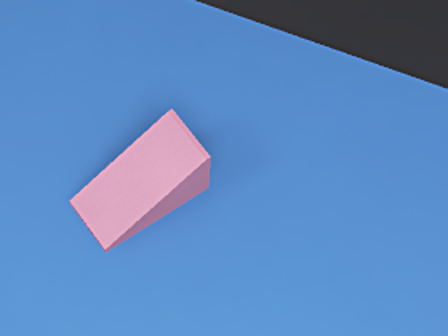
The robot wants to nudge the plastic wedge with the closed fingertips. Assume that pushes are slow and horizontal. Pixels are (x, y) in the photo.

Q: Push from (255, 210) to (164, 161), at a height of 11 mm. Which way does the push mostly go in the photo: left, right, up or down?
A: left

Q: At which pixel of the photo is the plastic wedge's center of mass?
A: (153, 176)

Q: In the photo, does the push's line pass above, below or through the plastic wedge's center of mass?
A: Above it

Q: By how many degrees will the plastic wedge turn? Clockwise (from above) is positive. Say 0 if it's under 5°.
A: -37
